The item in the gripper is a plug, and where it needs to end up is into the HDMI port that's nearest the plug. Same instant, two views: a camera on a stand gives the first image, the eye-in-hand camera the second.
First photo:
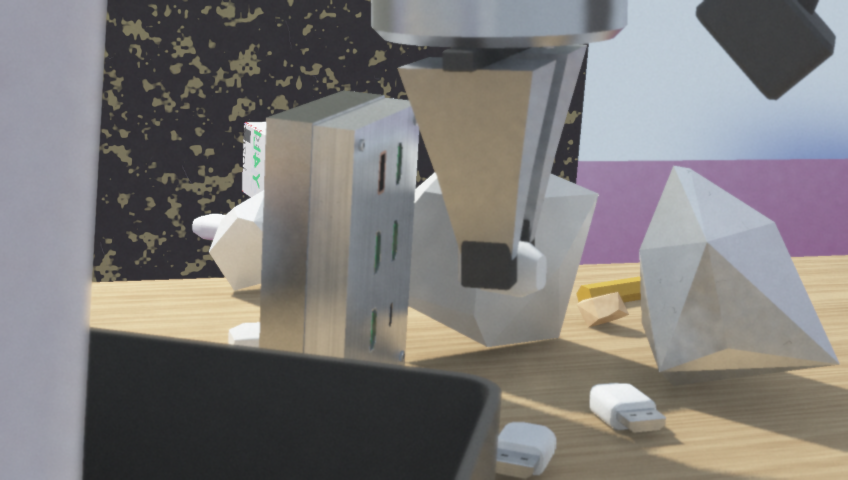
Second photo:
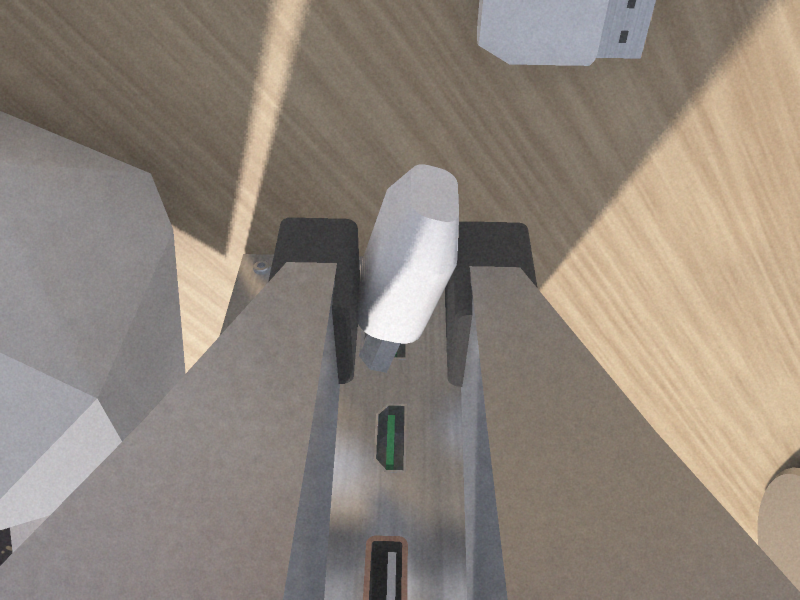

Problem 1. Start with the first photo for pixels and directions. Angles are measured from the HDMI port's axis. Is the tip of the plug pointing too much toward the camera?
No
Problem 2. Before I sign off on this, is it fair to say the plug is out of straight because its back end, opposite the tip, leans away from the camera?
No
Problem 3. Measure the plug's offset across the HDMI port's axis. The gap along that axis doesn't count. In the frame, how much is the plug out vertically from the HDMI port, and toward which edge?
2 mm, toward the top edge
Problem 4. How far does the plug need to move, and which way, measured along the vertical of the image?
2 mm toward the bottom
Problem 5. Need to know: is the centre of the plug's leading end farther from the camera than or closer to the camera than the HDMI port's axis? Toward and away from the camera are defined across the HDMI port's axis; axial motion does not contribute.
farther
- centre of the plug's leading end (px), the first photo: (461, 259)
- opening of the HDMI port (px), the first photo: (377, 252)
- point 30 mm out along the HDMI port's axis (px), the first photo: (463, 264)
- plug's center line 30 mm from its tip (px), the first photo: (541, 272)
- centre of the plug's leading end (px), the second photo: (374, 335)
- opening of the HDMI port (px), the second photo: (390, 436)
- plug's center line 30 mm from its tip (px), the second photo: (434, 192)
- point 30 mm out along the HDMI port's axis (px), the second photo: (391, 325)
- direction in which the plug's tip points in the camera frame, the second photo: [-0.28, 0.65, 0.71]
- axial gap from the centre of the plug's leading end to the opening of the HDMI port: 28 mm
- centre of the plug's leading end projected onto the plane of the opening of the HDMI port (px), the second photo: (376, 439)
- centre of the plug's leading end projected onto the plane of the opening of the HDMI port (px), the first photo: (380, 247)
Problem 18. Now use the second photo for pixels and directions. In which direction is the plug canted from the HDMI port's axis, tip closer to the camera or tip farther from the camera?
farther
